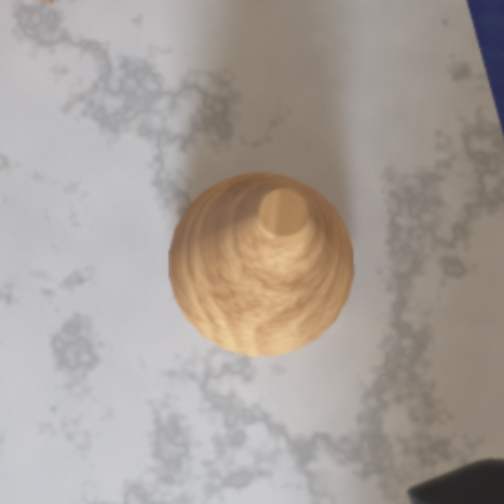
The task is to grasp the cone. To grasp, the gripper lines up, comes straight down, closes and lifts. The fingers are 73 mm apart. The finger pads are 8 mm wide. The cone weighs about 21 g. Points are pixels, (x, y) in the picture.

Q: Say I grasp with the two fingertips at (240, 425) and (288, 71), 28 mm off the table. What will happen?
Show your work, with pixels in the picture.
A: Way in: clear.
The fingers overlap it by 29 mm from their tips.
Width at the pads: 25 mm
Once gripped, the pads press on it about 15° from head-on.
Weight: about 21 g
Center of mass: (266, 251), 1 mm horizontally from the middle of where it's gripped
The pads can hold that.
Answer: It's held firmly, and lifts cleanly.
